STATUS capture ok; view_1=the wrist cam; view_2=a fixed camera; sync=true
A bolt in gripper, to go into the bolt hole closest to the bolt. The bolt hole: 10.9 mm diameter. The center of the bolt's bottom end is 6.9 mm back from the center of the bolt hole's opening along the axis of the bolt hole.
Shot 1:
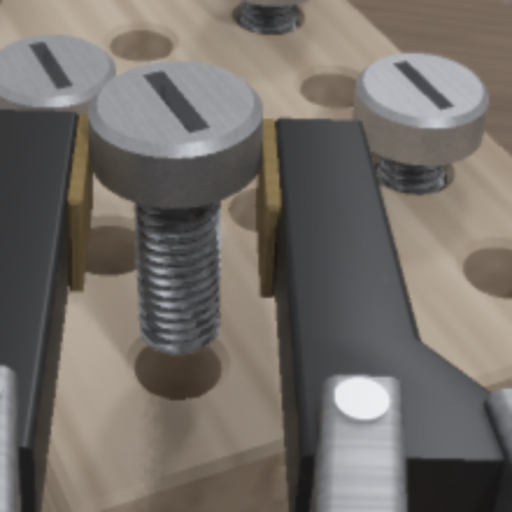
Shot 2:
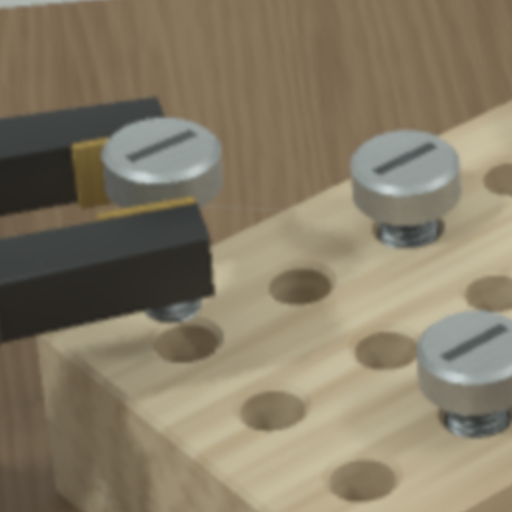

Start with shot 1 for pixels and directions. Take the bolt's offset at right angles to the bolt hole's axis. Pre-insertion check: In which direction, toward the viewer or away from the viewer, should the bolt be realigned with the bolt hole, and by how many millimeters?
Away from the viewer, 1.7 mm
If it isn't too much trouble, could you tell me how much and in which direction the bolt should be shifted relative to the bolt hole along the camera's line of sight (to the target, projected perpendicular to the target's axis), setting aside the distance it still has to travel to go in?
1.7 mm away from the camera
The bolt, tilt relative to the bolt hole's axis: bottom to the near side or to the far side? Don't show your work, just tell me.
Near side
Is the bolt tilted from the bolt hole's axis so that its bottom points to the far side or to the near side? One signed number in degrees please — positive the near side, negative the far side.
1.8
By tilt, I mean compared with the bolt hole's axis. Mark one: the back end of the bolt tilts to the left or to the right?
left
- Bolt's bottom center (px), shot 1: [179, 328]
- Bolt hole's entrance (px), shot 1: [178, 361]
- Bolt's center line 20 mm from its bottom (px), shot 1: [177, 191]
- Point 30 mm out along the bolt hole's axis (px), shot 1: [184, 164]
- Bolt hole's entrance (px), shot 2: [185, 339]
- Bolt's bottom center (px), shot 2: [172, 308]
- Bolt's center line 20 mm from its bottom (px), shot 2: [165, 208]
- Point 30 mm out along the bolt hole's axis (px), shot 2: [171, 194]
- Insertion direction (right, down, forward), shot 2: [-0.04, 0.79, 0.61]
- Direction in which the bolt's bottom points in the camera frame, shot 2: [-0.06, 0.82, 0.57]
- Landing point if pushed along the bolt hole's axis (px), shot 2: [175, 341]
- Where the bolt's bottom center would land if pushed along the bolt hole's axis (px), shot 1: [178, 371]
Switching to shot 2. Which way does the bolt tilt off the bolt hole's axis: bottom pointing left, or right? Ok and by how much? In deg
Left, 1.5°
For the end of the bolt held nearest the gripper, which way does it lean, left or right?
right
